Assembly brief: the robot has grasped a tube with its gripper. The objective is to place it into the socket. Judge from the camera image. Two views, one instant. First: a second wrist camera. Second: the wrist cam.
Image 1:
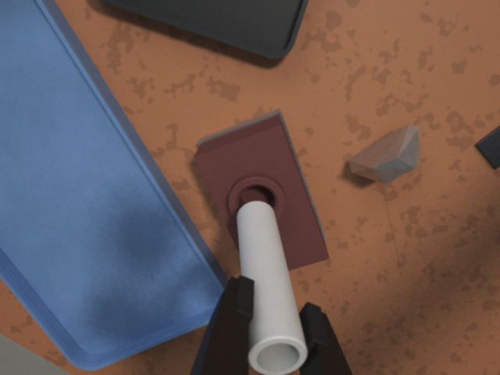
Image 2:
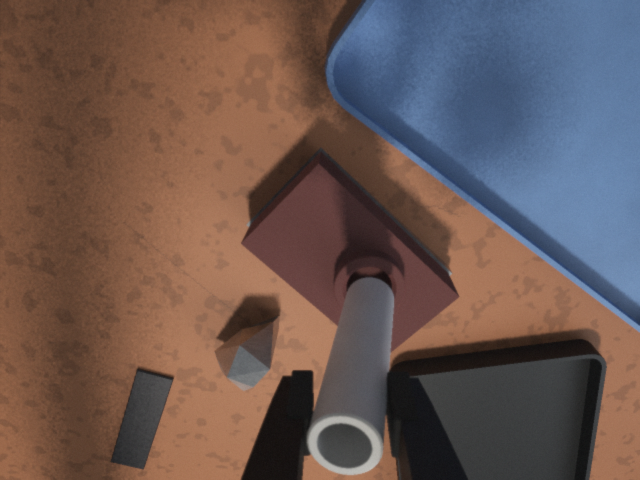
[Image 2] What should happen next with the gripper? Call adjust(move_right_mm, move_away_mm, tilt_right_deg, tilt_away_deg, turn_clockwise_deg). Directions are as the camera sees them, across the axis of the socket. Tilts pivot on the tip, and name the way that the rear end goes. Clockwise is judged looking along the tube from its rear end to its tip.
adjust(0.2, 1.6, 7, 3, 0)
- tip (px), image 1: (255, 217)
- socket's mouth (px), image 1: (256, 204)
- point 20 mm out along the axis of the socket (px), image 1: (256, 223)
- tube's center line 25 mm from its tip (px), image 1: (260, 248)
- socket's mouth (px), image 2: (369, 289)
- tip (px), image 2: (370, 299)
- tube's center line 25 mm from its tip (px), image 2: (364, 331)
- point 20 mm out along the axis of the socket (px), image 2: (372, 314)
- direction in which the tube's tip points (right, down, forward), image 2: [0.17, -0.34, 0.93]
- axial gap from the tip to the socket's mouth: 11.3 mm
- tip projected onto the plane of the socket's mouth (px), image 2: (368, 286)
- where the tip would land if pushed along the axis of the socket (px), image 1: (256, 207)
